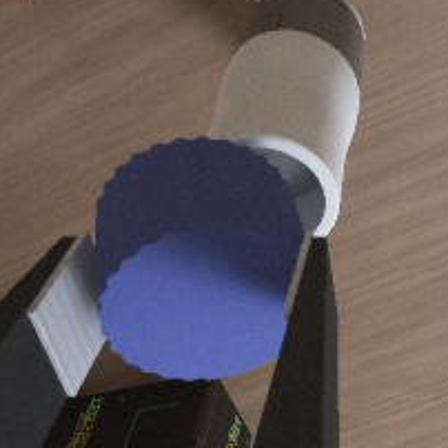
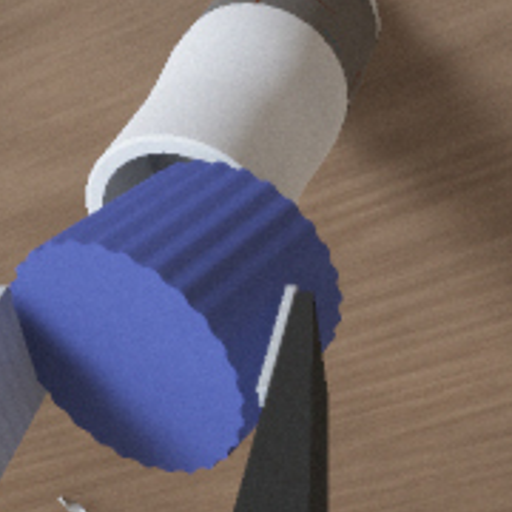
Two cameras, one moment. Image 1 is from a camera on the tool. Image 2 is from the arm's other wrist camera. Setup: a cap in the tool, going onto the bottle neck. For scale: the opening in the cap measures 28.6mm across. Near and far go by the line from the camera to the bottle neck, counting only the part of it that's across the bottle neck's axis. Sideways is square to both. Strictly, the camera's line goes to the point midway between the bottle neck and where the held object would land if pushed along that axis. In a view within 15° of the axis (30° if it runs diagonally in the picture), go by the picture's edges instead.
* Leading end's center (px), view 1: (199, 217)
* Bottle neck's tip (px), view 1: (264, 200)
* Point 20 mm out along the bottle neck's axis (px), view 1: (247, 266)
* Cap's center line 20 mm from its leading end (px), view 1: (213, 292)
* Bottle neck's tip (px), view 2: (181, 222)
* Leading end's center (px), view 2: (236, 270)
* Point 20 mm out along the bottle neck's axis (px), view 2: (130, 306)
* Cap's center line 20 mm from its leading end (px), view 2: (143, 347)
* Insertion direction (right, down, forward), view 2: [0.07, -0.61, 0.79]
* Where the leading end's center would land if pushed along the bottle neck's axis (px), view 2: (251, 238)
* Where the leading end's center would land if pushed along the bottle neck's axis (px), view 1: (208, 192)
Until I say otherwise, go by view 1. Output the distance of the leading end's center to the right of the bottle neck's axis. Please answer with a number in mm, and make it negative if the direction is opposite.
-10.1
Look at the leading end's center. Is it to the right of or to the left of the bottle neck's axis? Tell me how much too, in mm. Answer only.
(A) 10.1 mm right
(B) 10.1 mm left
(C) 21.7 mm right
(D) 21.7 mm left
B
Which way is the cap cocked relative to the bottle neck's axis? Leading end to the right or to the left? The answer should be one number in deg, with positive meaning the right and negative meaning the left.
-17.5
